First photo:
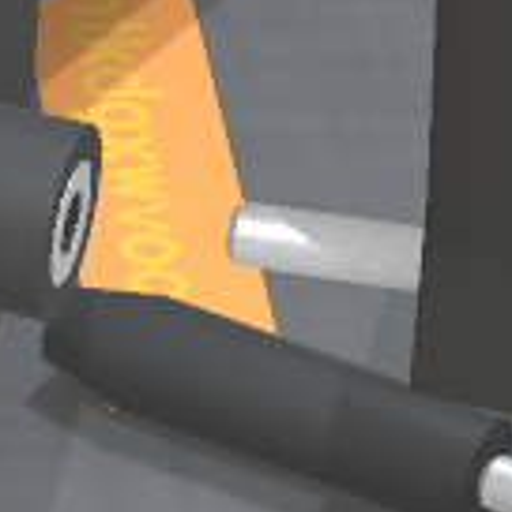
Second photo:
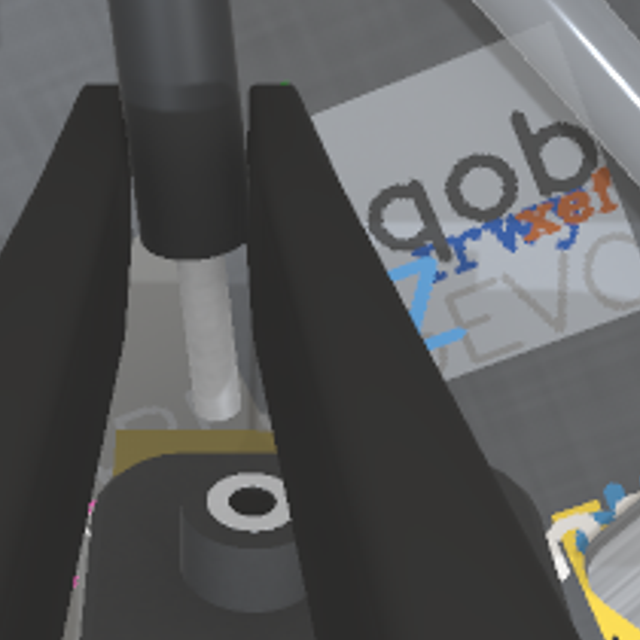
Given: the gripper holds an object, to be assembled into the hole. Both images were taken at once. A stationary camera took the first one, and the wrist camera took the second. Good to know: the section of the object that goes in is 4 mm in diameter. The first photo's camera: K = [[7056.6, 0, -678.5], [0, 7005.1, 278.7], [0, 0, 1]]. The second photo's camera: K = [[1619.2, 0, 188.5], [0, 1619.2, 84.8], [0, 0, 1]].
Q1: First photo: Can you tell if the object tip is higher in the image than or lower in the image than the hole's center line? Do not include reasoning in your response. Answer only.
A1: Higher
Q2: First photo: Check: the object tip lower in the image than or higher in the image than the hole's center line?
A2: Higher
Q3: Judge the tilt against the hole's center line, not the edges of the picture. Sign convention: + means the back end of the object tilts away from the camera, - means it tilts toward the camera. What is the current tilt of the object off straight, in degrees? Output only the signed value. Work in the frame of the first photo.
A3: +4
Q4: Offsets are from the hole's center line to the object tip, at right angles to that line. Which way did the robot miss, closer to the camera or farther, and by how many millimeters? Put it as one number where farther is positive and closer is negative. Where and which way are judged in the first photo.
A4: +2.5 mm
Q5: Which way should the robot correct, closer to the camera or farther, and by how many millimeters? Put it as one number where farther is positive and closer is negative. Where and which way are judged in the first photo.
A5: -2.5 mm
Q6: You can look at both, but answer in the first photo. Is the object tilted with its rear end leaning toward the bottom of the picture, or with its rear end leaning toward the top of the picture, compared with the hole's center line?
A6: Up
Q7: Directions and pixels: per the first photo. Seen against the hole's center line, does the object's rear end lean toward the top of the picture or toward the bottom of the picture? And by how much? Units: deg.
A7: Up, 5 degrees
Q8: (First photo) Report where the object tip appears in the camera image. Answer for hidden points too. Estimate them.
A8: (229, 231)
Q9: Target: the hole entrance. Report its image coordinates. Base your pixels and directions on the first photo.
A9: (70, 223)
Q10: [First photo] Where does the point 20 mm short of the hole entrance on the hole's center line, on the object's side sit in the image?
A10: (383, 294)
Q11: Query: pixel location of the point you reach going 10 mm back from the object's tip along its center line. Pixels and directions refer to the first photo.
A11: (390, 254)
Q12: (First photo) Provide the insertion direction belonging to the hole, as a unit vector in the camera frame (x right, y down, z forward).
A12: [-0.93, -0.22, 0.31]
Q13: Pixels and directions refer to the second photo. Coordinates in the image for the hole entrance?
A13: (252, 501)
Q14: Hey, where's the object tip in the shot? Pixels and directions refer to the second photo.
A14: (218, 412)
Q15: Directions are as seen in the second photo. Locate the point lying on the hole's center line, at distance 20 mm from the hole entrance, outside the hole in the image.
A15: (256, 306)
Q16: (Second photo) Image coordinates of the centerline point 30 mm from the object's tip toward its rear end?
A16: (180, 98)
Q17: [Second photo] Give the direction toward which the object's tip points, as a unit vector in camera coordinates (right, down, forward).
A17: [0.11, 0.91, 0.41]
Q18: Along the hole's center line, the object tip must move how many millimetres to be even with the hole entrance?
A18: 9.4 mm
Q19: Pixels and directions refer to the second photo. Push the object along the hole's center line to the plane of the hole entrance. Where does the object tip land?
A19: (218, 501)
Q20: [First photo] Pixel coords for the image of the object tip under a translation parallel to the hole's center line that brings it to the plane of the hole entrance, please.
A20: (85, 199)
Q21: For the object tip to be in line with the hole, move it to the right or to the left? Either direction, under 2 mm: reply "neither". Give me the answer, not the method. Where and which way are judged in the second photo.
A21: Right
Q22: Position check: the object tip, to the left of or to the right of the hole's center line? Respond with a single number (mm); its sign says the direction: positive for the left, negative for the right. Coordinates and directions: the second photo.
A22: 3.0
